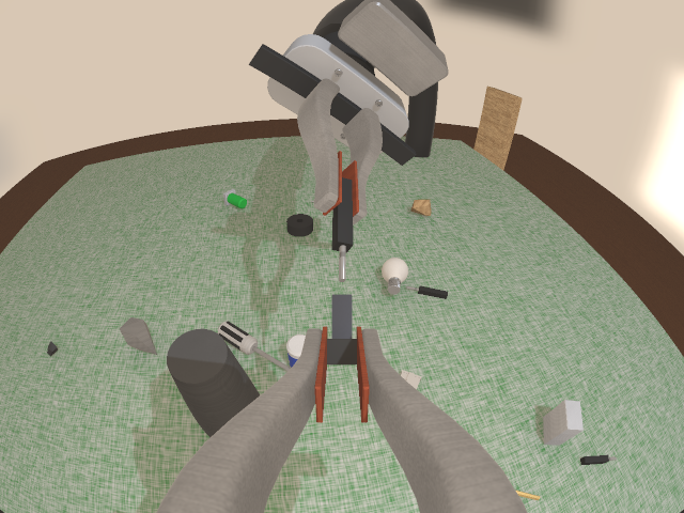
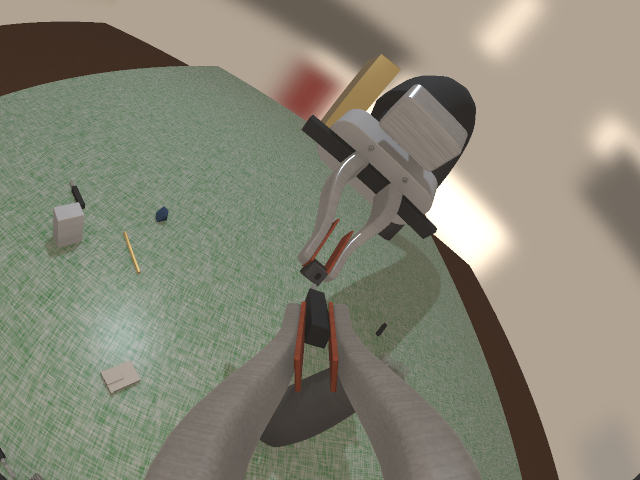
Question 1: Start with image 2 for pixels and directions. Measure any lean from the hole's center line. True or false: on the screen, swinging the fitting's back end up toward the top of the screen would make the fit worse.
False
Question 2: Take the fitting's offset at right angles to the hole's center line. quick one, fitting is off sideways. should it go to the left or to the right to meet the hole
to the right
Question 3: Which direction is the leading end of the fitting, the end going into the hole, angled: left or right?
right
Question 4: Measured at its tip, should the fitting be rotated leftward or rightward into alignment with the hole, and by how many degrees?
Leftward, 5°
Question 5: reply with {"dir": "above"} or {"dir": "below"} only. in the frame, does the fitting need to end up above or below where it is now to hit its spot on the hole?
{"dir": "above"}
